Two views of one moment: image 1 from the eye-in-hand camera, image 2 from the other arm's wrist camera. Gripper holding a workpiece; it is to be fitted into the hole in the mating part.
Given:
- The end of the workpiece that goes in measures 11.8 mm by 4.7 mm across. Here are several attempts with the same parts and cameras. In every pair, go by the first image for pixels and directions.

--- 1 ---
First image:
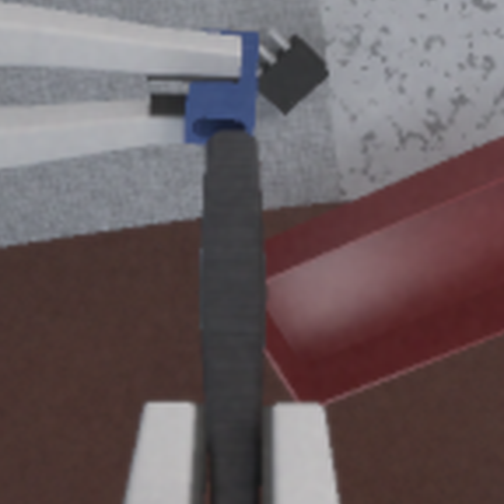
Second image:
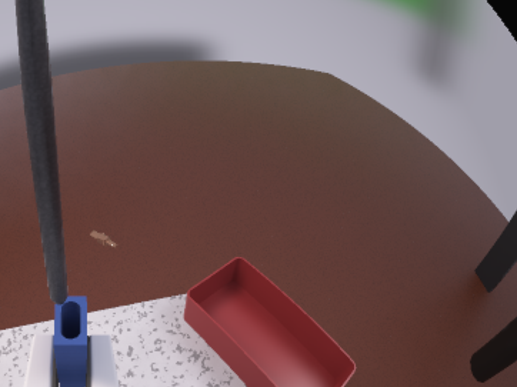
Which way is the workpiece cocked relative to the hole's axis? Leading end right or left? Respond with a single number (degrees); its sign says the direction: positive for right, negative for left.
-2.5

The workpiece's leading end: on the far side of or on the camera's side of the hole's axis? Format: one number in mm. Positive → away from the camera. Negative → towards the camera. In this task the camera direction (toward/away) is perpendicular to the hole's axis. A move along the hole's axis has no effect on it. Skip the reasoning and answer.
-3

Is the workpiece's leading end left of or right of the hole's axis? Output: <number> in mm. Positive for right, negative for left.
3

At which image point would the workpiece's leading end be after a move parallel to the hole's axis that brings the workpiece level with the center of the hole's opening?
(233, 119)

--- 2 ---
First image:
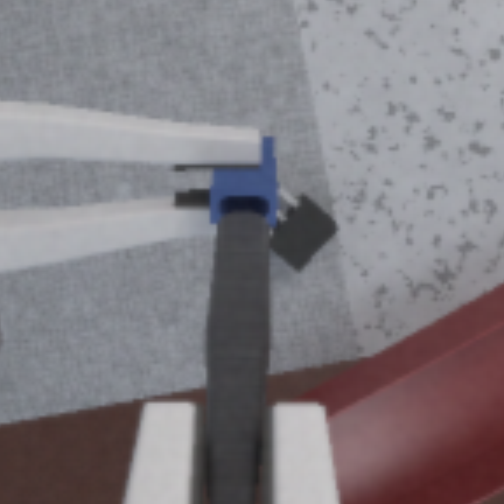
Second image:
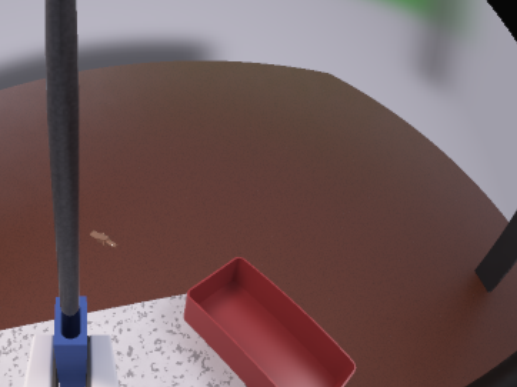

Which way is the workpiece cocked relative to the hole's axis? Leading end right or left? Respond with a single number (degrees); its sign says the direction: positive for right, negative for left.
0.0

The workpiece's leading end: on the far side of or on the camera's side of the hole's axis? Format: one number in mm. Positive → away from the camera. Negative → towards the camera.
0

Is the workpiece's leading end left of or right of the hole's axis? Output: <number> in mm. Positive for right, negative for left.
0

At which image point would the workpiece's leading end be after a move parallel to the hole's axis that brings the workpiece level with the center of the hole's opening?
(243, 207)

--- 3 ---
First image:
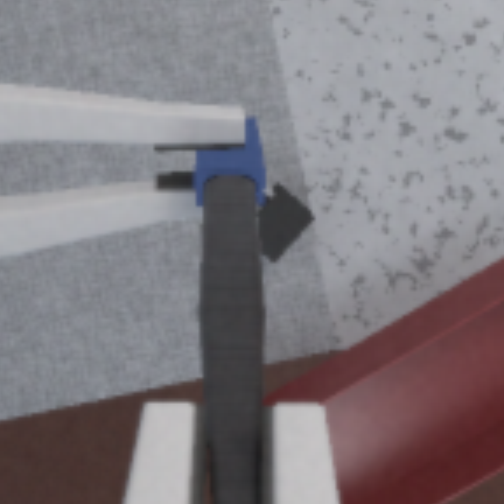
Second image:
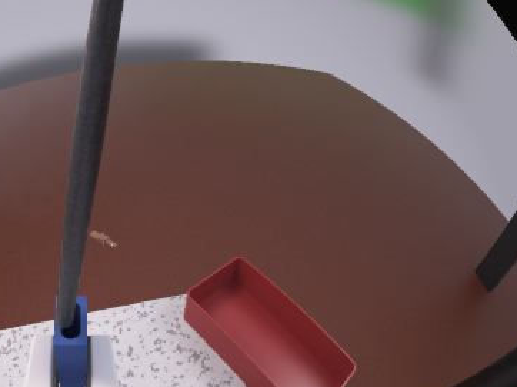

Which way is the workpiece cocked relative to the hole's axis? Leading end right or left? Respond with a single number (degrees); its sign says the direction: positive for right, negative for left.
0.6

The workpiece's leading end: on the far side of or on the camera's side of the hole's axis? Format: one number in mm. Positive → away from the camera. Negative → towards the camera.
-2

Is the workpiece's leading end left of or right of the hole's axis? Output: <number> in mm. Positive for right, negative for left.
0

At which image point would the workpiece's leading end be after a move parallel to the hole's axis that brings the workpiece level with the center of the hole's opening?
(229, 179)

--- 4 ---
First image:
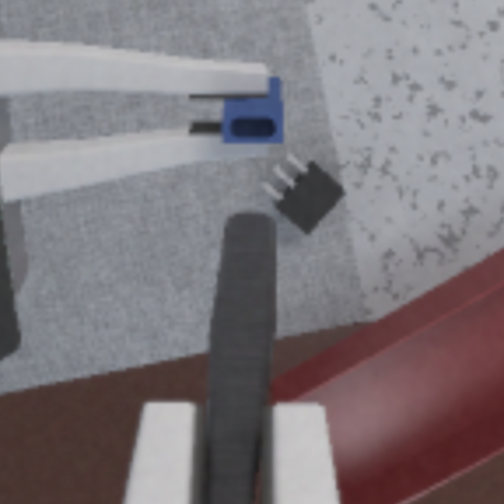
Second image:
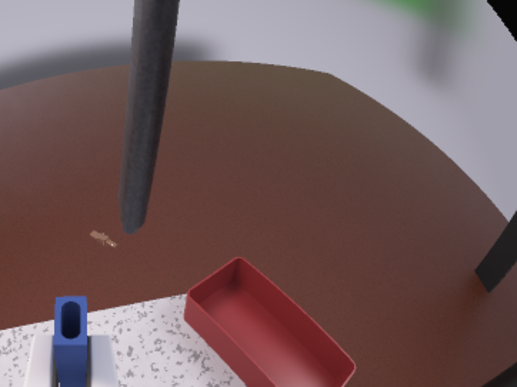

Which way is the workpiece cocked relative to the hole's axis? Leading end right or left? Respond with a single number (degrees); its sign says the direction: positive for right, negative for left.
0.6

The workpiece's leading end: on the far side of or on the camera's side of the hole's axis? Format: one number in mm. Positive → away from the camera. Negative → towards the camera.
12

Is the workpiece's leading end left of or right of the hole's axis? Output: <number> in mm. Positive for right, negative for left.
1

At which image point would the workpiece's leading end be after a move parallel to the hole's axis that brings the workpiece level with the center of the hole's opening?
(253, 170)

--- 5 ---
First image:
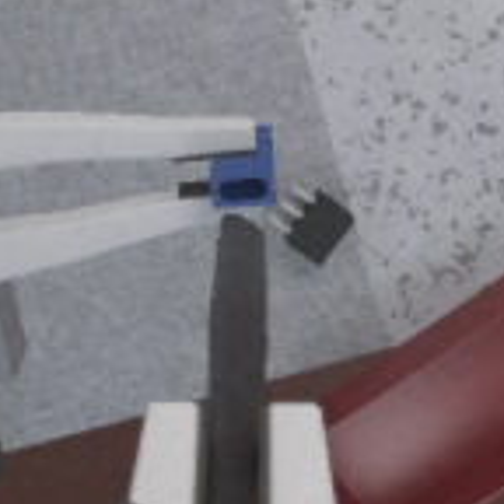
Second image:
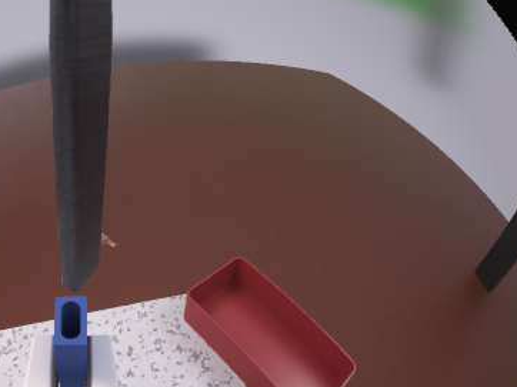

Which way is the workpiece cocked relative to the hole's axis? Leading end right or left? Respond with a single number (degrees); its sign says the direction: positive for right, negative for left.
0.0

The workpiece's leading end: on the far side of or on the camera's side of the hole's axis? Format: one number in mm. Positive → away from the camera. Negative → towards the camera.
3

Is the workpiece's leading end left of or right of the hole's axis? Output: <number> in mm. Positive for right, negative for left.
1

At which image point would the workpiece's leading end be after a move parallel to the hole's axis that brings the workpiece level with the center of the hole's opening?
(244, 200)
